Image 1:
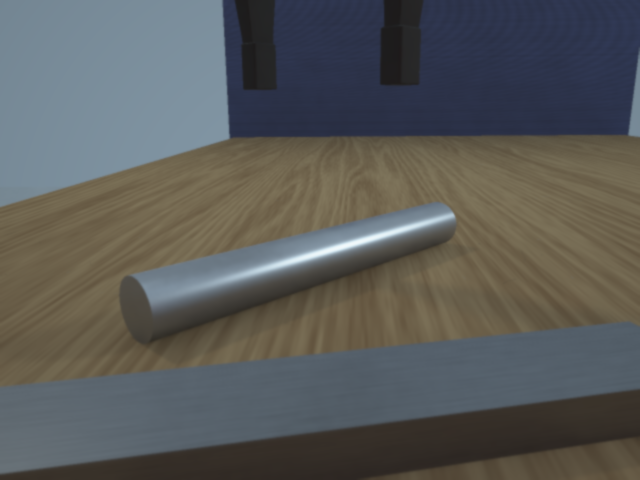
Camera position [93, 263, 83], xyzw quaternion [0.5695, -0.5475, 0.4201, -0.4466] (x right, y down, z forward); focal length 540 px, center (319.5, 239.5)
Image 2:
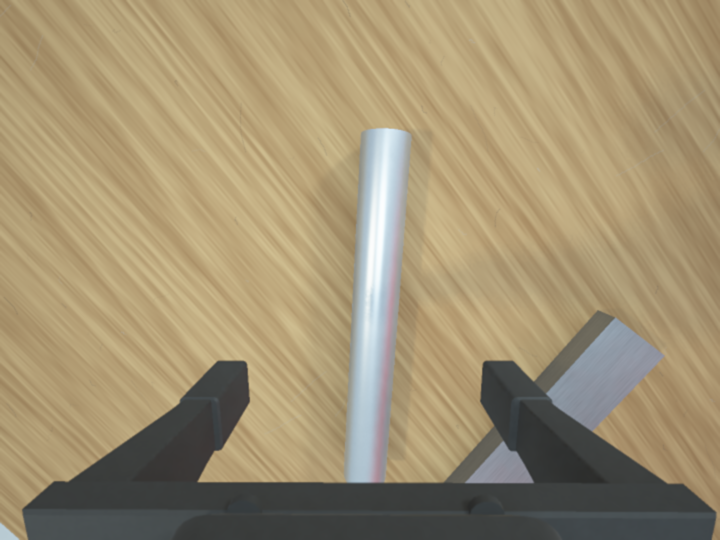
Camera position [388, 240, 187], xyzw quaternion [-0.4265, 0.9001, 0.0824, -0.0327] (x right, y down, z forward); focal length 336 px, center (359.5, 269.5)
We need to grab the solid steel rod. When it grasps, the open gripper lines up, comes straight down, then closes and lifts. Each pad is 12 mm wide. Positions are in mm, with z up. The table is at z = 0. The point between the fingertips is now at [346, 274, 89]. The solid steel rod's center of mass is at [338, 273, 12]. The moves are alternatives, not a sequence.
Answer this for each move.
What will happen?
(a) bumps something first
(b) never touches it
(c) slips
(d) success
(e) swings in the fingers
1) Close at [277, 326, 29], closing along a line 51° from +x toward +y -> b
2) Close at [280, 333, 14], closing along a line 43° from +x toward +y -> e
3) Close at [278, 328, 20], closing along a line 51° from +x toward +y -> c
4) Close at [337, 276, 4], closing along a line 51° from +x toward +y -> d
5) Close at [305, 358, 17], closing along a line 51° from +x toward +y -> a
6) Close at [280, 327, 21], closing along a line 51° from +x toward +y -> c
